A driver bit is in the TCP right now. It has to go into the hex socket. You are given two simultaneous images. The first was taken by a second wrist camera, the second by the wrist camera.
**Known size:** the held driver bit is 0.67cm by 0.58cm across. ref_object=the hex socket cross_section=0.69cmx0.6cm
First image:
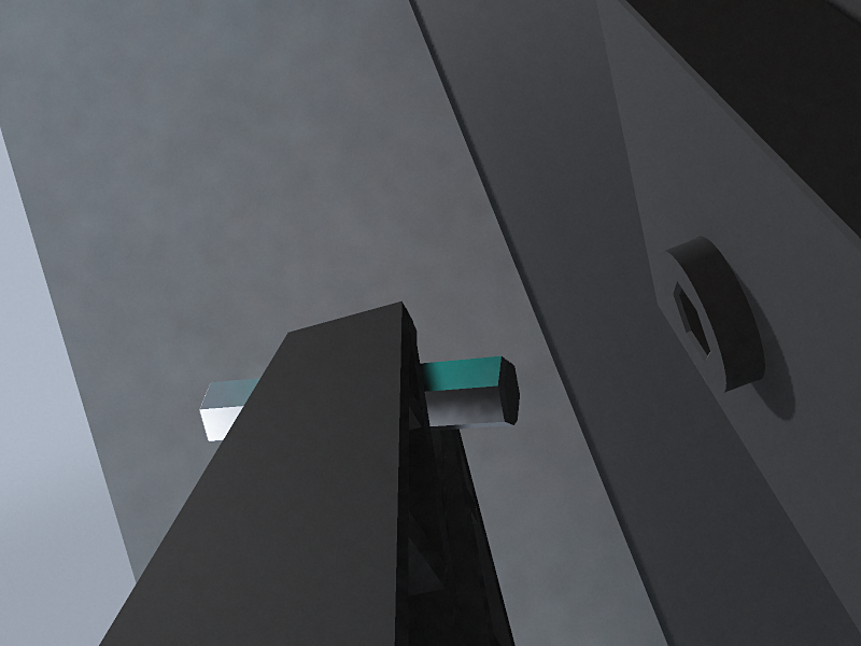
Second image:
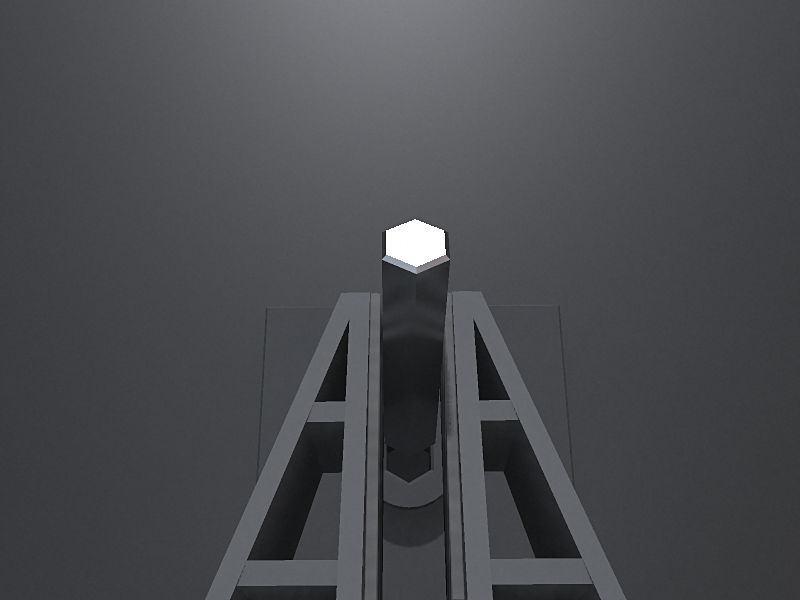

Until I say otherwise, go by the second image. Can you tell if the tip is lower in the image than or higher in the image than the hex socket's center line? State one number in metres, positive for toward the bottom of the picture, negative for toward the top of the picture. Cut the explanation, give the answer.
0.000
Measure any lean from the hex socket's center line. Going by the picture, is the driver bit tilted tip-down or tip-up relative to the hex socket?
tip-down
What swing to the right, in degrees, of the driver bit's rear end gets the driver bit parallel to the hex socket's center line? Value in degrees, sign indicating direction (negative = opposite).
-1
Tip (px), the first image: [512, 390]
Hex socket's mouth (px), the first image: [691, 322]
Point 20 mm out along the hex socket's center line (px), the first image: [477, 404]
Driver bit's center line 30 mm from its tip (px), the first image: [222, 413]
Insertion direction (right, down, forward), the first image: [0.93, -0.37, -0.08]
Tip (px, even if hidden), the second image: [409, 432]
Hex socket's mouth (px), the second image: [408, 456]
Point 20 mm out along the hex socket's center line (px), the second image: [409, 427]
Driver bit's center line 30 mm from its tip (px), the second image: [415, 248]
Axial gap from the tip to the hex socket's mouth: 0.017 m
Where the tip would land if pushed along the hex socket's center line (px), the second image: [408, 456]
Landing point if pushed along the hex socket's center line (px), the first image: [691, 322]
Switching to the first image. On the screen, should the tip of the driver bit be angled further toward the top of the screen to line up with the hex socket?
Yes
